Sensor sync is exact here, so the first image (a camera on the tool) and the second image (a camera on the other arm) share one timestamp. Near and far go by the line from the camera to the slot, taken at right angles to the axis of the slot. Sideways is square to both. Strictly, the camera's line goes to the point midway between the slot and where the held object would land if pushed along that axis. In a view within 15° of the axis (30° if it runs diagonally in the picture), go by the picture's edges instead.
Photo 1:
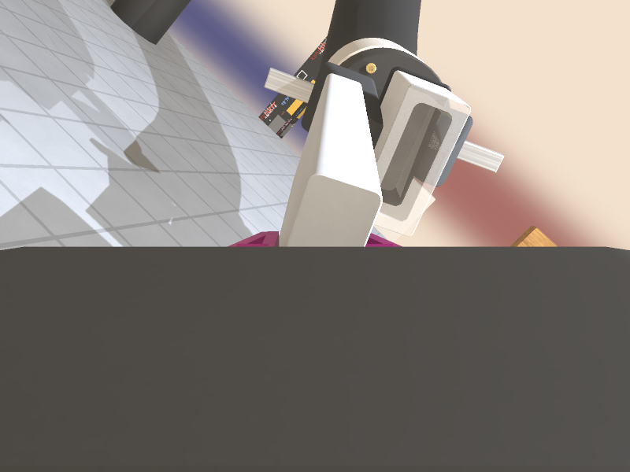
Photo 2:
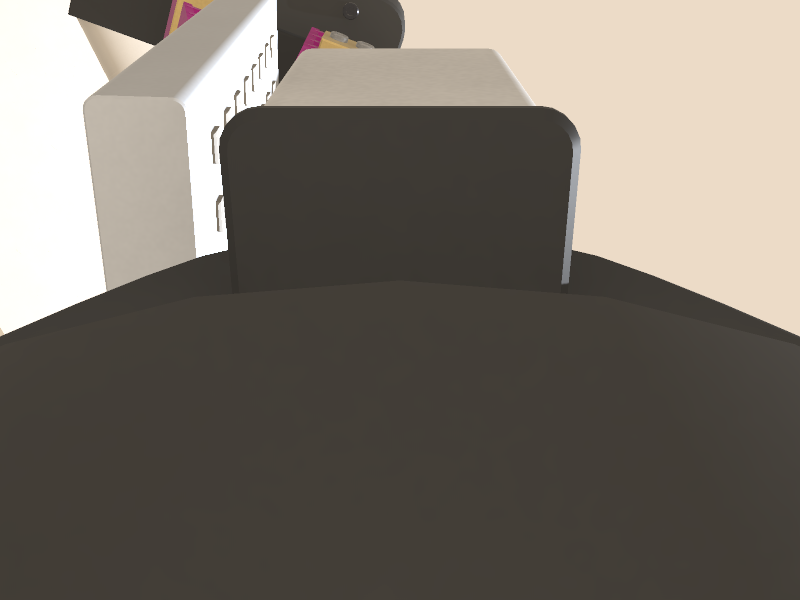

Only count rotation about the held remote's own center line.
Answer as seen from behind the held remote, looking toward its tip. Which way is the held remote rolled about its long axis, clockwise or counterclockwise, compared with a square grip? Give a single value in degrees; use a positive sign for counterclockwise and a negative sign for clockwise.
-18
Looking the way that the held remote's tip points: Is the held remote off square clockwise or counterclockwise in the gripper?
clockwise
